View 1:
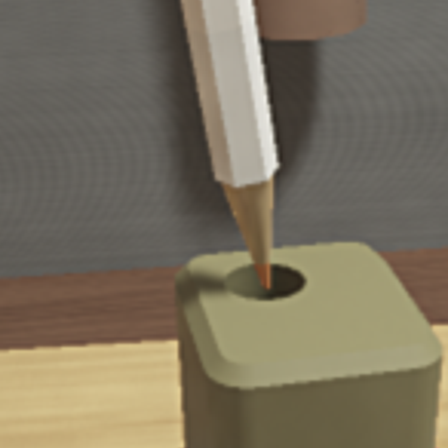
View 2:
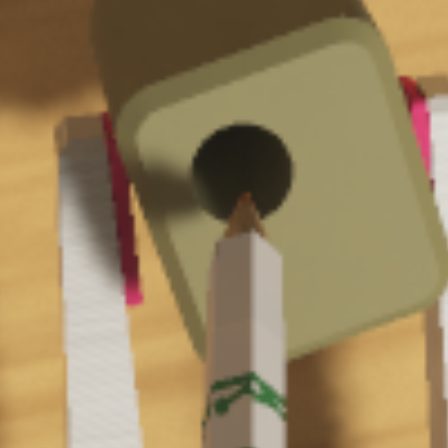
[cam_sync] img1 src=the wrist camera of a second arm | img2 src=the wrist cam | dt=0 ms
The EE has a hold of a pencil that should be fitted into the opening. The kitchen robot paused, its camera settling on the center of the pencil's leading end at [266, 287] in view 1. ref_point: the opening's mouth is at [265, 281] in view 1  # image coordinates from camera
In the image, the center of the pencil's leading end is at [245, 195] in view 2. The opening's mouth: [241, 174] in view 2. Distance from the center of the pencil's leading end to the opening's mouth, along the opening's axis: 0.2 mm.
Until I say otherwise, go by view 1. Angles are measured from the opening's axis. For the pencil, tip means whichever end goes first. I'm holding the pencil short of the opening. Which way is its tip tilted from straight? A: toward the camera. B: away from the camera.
B
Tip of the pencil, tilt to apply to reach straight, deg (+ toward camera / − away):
3°
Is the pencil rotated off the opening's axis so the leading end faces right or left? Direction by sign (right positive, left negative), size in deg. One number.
8
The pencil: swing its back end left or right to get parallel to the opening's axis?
right
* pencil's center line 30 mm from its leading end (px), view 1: [229, 73]
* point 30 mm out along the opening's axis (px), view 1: [262, 62]
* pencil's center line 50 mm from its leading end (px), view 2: [243, 423]
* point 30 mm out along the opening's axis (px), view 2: [280, 280]
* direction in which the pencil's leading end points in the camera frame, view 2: [-0.01, -0.61, 0.79]
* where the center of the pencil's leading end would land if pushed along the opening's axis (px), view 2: [245, 195]
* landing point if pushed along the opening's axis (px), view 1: [266, 289]
